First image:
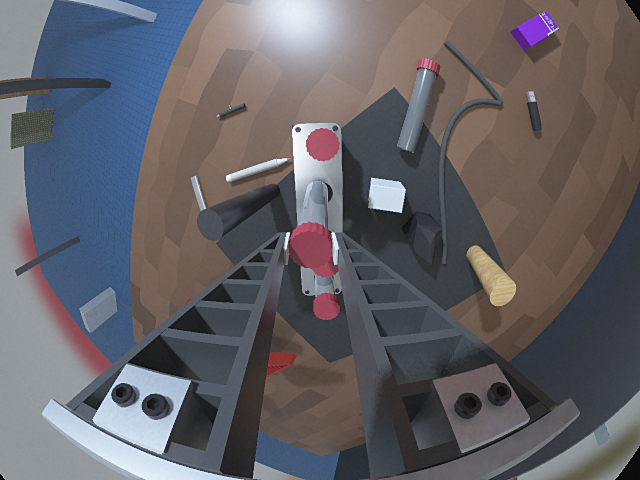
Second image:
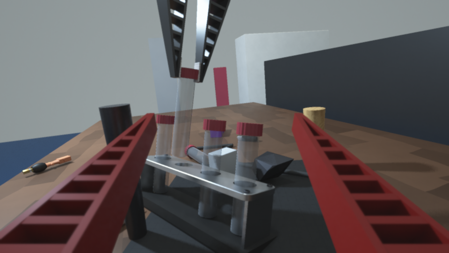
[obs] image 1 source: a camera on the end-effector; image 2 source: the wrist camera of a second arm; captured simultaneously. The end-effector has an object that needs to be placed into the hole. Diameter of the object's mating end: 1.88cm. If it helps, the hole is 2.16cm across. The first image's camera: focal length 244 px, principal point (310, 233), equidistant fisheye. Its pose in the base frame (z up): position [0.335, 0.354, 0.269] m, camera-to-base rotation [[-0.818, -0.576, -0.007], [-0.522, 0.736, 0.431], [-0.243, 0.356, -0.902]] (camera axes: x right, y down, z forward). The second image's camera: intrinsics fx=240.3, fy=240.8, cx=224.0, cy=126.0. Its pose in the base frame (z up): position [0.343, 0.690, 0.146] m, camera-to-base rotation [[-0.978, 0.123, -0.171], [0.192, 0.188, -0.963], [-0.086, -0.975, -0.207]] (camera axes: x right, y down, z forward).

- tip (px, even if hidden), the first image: (317, 190)
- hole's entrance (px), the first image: (321, 193)
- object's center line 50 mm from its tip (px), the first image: (314, 212)
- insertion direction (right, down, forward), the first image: [0.00, -0.36, 0.93]
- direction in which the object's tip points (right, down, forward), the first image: [0.06, -0.48, 0.88]
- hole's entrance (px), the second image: (184, 164)
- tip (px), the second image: (179, 155)
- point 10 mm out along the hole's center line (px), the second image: (184, 156)
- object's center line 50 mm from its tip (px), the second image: (183, 113)
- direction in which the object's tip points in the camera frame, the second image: [-0.13, 0.98, 0.17]
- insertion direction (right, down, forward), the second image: [-0.08, 1.00, 0.03]
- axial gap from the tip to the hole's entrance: 10.4 mm
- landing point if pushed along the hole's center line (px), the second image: (178, 164)
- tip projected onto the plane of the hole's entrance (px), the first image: (316, 188)
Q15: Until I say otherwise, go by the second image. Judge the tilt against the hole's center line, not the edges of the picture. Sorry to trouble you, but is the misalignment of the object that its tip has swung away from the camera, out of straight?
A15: Yes
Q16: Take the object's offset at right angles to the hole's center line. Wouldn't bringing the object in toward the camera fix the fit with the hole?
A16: Yes
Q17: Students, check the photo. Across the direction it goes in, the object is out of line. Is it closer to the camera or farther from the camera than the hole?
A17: Farther
